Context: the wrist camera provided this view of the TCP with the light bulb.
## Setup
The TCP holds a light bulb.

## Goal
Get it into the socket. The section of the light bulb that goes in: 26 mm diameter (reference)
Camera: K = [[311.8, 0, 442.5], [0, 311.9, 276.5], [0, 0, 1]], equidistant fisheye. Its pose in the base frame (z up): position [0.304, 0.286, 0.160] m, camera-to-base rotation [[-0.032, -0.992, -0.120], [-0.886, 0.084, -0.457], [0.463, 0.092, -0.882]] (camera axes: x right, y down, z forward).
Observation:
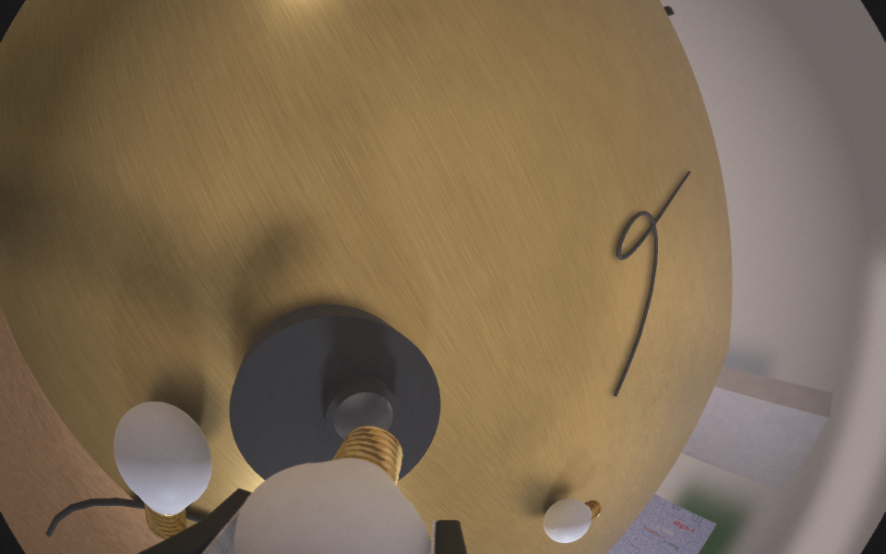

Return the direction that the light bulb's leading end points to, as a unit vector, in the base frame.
[-0.10, -0.46, -0.88]

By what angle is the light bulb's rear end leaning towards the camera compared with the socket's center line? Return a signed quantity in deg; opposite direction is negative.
13

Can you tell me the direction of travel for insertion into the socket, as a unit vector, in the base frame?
[0.00, 0.00, -1.00]

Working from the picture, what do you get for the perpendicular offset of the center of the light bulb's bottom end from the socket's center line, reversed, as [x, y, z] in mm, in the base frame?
[8.6, -0.4, 0.0]

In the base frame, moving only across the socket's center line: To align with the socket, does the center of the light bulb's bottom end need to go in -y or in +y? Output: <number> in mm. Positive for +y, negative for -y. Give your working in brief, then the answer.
Move right ≈ 2.5 mm, along [0.25, -0.97, 0.00]
Move away from the camera ≈ -8.3 mm, along [-0.97, -0.25, 0.00]
y: 2.5 × -0.97 + -8.3 × -0.25 = -0.3 mm
So: -0.3

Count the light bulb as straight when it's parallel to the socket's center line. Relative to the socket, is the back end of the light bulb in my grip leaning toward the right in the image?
No

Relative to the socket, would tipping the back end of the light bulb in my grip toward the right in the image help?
Yes

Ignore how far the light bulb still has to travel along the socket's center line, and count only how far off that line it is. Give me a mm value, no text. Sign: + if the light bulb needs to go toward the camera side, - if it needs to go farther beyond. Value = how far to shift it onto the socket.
8.3

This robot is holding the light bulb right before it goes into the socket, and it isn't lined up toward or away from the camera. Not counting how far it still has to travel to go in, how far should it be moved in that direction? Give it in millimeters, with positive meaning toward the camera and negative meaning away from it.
+8.3 mm

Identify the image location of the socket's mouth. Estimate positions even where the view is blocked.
[364, 419]

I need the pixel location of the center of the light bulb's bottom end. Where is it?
[373, 449]

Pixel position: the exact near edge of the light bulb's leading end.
[364, 426]

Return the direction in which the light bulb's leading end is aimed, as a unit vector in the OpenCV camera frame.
[0.00, -0.02, 1.00]

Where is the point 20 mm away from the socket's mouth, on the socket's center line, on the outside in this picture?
[376, 443]

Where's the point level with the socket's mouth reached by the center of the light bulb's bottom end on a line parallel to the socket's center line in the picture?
[365, 434]

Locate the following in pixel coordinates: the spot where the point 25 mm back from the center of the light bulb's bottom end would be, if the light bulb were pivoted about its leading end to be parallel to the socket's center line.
[393, 486]
